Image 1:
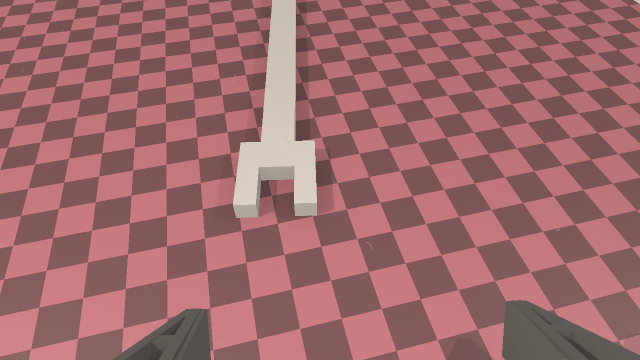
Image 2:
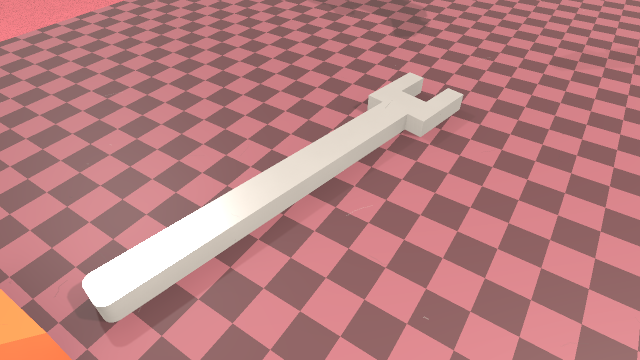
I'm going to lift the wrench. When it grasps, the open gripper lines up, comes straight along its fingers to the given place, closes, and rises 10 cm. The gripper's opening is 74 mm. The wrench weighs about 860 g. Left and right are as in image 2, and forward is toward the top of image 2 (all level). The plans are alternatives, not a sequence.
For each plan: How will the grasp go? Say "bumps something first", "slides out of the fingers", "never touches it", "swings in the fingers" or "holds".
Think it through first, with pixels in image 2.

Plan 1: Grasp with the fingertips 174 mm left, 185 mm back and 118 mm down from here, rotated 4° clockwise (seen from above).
Open fingertips: (264, 134) and (328, 185)
Their height above the table: -1 mm
Way in: a finger hits the table at (344, 176).
Answer: bumps something first

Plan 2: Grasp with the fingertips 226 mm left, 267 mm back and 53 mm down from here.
Open fingertips: (129, 127) and (208, 204)
Their height above the table: 63 mm
Way in: clear.
Between the pads: nothing. They close 57 mm to the side of it.
Answer: never touches it

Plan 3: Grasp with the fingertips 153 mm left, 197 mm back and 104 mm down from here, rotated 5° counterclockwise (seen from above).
Open fingertips: (284, 131) and (368, 177)
Their height above the table: 12 mm
Way in: clear.
The fingers overlap it by 12 mm from their tips.
Width at the pads: 24 mm
Once gripped, the pads press on it about 5° from head-on.
Weight: about 860 g
Center of mass: (325, 158)
The pads can hold that.
Answer: holds

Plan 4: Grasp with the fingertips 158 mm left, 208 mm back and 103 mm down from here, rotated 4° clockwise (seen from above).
Open fingertips: (283, 136) and (356, 193)
Their height above the table: 14 mm
Way in: clear.
The fingers overlap it by 10 mm from their tips.
Width at the pads: 24 mm
Once gripped, the pads press on it about 5° from head-on.
Weight: about 860 g
Center of mass: (325, 158)
The pads can hold that.
Answer: holds

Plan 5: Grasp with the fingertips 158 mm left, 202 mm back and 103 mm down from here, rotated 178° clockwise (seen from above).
Open fingertips: (278, 133) and (359, 183)
Their height above the table: 13 mm
Way in: clear.
The fingers overlap it by 10 mm from their tips.
Width at the pads: 23 mm
Once gripped, the pads press on it head-on.
Weight: about 860 g
Center of mass: (325, 158)
The pads can hold that.
Answer: holds

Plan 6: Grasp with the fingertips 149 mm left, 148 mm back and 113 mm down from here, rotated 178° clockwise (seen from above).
Open fingertips: (295, 104) and (365, 142)
Their height above the table: 4 mm
Way in: a finger hits the wrench at (346, 146).
Answer: bumps something first

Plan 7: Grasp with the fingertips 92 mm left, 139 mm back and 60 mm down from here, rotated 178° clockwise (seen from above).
Open fingertips: (369, 37) and (457, 69)
Their height above the table: 57 mm
Way in: clear.
Between the pads: nothing. They close 48 mm to the side of it.
Answer: never touches it

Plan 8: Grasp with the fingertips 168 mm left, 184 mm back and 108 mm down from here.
Open fingertips: (269, 124) and (341, 171)
Their height above the table: 8 mm
Way in: clear.
The fingers overlap it by 18 mm from their tips.
Width at the pads: 23 mm
Once gripped, the pads press on it head-on.
Weight: about 860 g
Center of mass: (325, 158)
The pads can hold that.
Answer: holds
